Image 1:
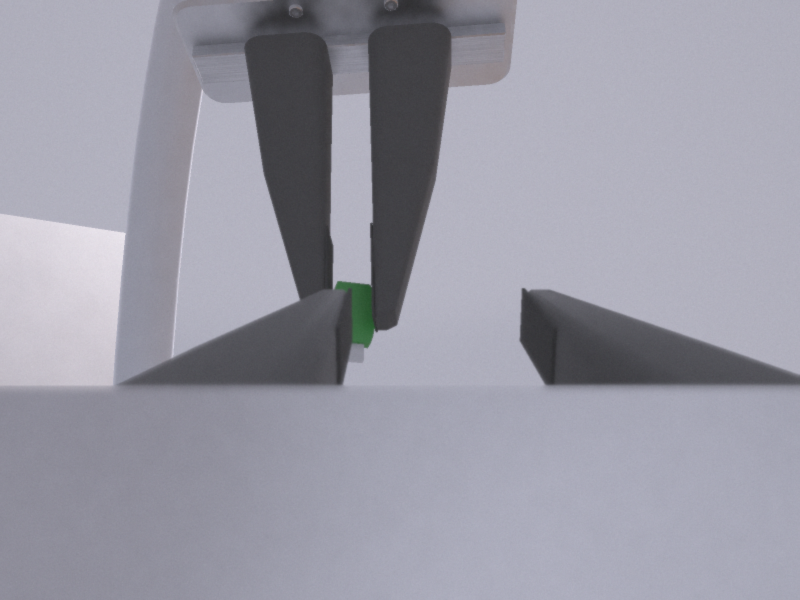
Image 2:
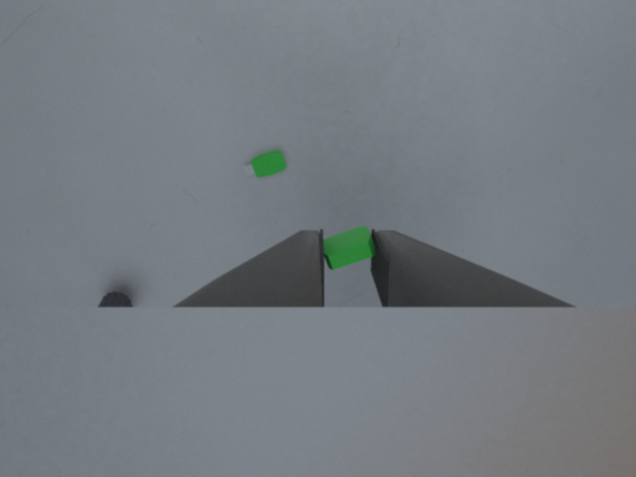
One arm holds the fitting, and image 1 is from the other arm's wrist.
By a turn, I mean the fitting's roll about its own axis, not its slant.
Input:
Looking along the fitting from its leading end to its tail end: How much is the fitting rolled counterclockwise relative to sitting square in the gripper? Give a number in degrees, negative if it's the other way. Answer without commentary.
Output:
-19

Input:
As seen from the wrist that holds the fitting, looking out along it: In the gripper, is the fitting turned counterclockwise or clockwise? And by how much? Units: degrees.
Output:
19 deg counterclockwise

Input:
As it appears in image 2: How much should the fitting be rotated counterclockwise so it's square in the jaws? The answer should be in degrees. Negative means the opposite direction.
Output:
-19

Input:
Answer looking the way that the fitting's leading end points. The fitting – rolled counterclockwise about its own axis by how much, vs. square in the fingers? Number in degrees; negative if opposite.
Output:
+19
